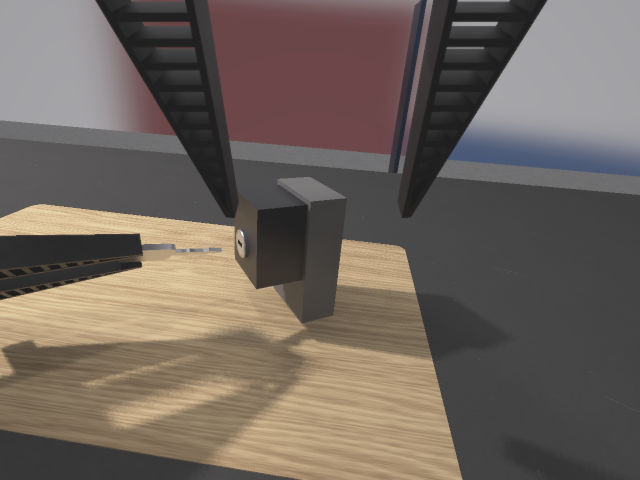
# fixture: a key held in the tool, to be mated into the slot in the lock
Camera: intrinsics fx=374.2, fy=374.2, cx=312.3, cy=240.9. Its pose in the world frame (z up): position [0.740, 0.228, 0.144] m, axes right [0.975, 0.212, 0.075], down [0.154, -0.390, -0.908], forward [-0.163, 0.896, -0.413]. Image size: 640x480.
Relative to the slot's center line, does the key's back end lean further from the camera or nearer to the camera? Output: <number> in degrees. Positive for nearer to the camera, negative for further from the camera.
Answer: +8

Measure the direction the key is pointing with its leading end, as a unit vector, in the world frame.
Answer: [0.70, 0.69, -0.15]

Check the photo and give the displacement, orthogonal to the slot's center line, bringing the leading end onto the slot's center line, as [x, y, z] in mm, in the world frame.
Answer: [0.1, -0.1, 2.4]

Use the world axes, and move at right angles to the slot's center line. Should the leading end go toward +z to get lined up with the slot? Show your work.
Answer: Move toward the bottom of the picture ≈ -2.0 mm, along [0.29, -0.34, -0.89]
Move further from the camera ≈ -1.2 mm, along [-0.58, 0.68, -0.45]
z: -2.0 × -0.89 + -1.2 × -0.45 = 2.3 mm
Answer: yes

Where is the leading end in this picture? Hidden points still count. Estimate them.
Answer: (221, 250)

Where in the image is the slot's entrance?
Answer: (240, 243)

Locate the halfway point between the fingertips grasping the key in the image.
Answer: (141, 251)

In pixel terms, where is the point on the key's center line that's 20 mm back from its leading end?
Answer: (185, 251)

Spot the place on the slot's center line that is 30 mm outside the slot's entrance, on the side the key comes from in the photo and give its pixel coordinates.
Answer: (186, 251)

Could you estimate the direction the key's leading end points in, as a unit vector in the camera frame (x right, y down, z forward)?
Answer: [0.82, -0.03, 0.57]

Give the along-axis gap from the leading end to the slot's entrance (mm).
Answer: 11.2

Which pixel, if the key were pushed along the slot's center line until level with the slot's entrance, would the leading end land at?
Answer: (240, 247)
